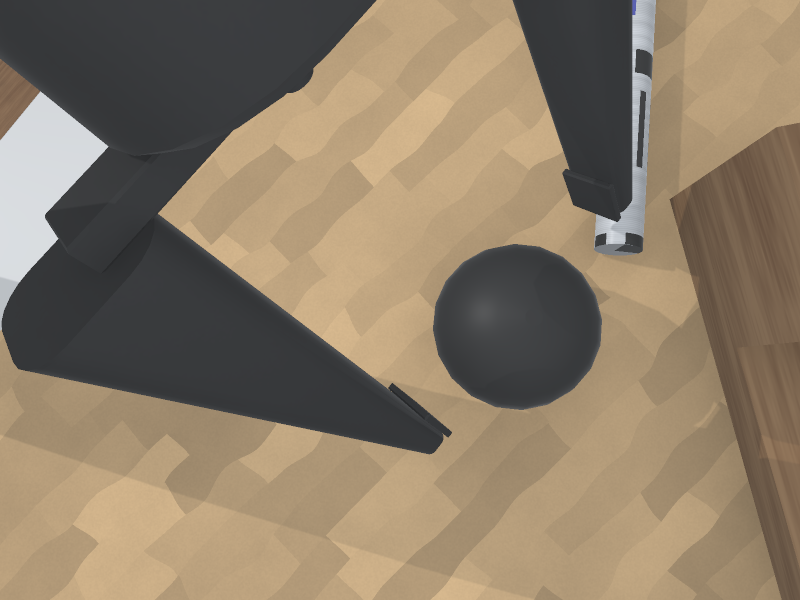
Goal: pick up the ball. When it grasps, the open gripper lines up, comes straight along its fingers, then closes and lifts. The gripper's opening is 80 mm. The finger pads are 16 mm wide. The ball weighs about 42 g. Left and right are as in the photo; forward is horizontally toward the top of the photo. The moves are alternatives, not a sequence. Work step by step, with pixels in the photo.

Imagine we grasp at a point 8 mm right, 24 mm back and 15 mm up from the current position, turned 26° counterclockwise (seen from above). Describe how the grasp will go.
Open fingertips: (530, 545) and (588, 254)
Their height above the table: 46 mm
Way in: clear.
The fingers overlap it by 11 mm from their tips.
They meet a corner or a slope.
That's too steep for friction to hold.
Answer: It slips out of the fingers as they lift.

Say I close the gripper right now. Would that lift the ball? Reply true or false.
Open fingertips: (434, 416) and (594, 214)
Their height above the table: 31 mm
Way in: clear.
The fingers overlap it by 19 mm from their tips.
Width at the pads: 48 mm
Once gripped, the pads press on it about 15° from head-on.
Weight: about 42 g
Center of mass: (514, 326)
The pads can hold that.
Answer: true

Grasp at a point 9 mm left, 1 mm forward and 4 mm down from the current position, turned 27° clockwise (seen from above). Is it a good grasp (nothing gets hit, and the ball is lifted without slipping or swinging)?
Open fingertips: (365, 363) and (599, 263)
Their height above the table: 27 mm
Way in: clear.
The fingers overlap it by 20 mm from their tips.
Width at the pads: 48 mm
Once gripped, the pads press on it about 15° from head-on.
Weight: about 42 g
Center of mass: (514, 326)
The pads can hold that.
Answer: Yes

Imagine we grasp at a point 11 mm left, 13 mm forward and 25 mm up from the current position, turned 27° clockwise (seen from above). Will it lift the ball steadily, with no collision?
Open fingertips: (352, 313) and (629, 195)
Their height above the table: 56 mm
Way in: clear.
Between the pads: nothing. They close 11 mm short of it.
Answer: No

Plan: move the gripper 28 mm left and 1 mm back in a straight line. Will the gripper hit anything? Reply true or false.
Path of the gripper's tip: (516, 312) to (423, 316)
Height above the table: 31 mm to 31 mm
Nothing is in the way.
Answer: false
